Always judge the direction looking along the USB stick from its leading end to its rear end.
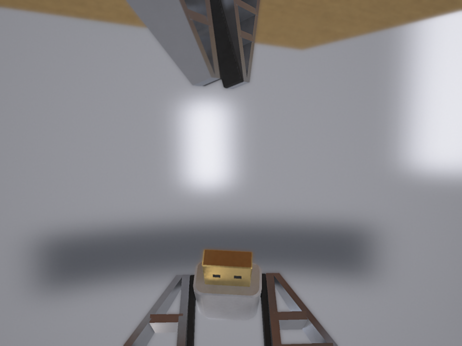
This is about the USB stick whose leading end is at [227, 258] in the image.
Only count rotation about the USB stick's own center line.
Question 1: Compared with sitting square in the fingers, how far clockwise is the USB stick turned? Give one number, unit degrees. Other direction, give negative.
5

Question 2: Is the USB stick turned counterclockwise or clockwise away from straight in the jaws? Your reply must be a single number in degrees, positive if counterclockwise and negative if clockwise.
-5

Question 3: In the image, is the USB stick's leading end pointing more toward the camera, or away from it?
toward
